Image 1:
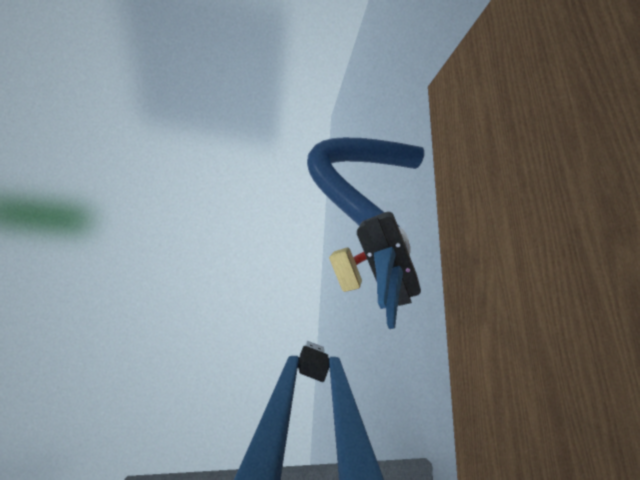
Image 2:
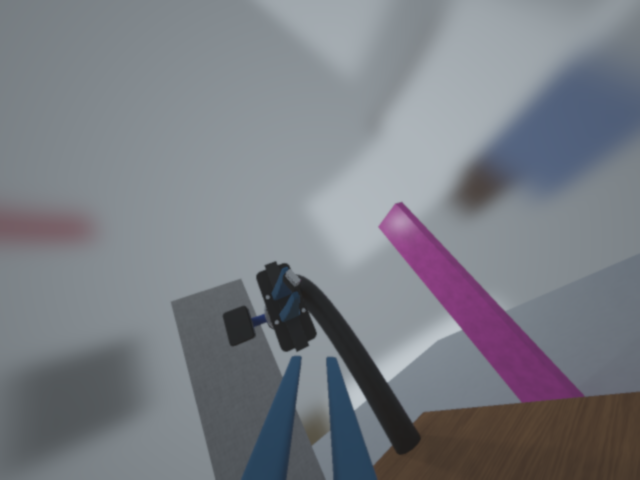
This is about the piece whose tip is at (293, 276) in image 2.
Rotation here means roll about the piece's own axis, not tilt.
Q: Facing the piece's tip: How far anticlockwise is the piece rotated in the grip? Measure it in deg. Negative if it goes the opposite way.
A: 19

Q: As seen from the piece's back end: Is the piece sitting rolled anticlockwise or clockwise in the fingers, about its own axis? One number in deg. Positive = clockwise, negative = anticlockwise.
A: 19

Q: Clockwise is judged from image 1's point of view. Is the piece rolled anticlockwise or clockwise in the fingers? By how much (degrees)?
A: 19° clockwise

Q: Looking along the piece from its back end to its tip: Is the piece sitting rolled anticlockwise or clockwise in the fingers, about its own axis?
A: Clockwise
